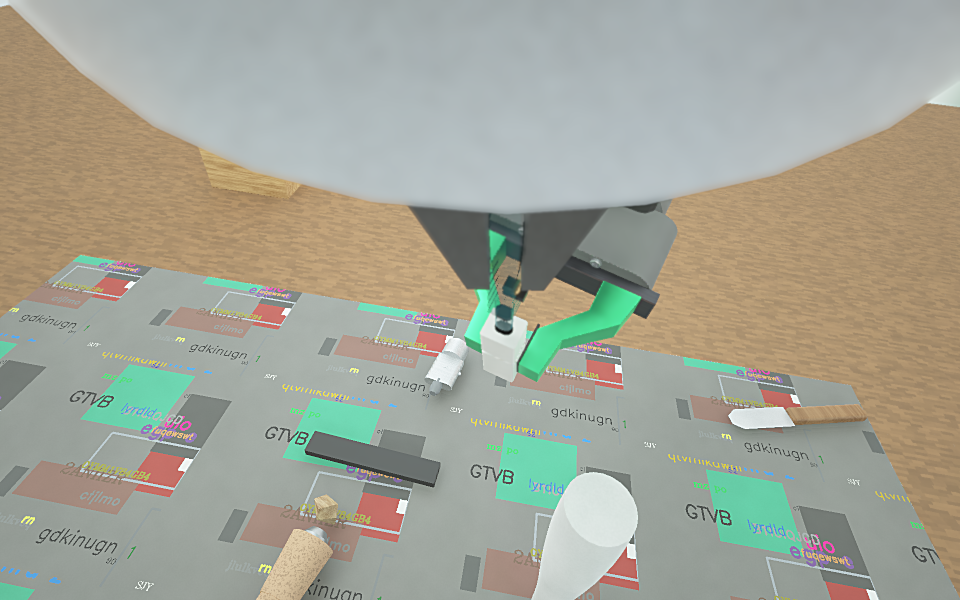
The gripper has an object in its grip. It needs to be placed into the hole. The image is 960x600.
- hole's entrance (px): (503, 327)
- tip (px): (504, 325)
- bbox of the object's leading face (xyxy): [497, 320, 510, 330]
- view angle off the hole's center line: 24°
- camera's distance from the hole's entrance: 17.5 cm
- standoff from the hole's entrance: 5.0 mm
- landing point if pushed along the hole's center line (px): (503, 331)
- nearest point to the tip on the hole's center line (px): (504, 322)
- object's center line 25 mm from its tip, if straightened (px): (504, 291)
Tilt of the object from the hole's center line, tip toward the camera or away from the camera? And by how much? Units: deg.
0°
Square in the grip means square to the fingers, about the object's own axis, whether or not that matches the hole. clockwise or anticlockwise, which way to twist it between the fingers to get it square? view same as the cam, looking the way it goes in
anticlockwise
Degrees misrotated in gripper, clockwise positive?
+24°
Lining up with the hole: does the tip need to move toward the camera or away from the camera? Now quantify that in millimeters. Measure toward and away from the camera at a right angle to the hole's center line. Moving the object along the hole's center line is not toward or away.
1.3 mm away
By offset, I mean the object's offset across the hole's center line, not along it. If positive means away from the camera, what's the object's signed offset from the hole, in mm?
-1.3 mm
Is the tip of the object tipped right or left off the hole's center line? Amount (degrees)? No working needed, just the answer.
0°
